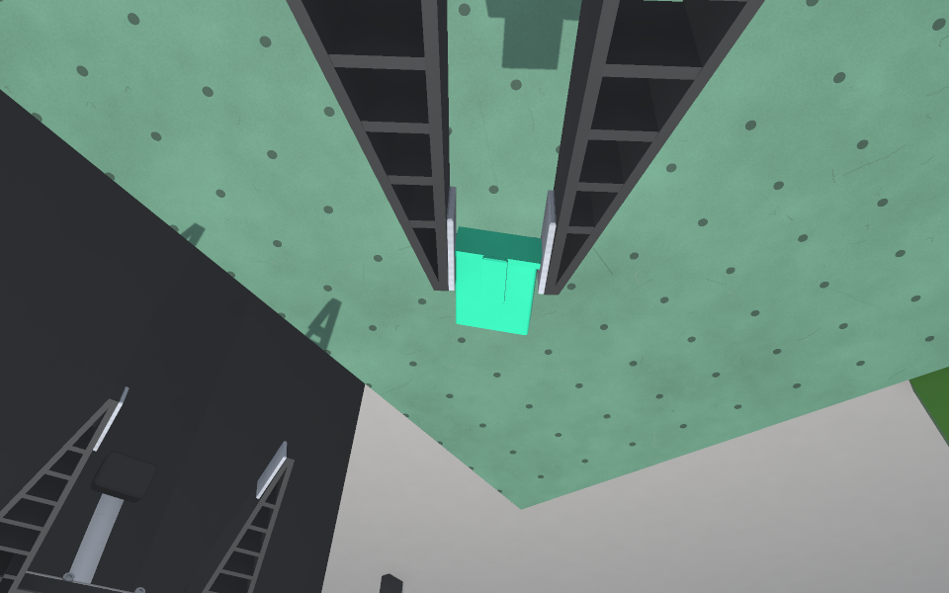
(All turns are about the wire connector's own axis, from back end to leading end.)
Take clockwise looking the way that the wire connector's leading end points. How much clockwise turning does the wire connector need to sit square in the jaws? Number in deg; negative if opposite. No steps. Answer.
-9.2
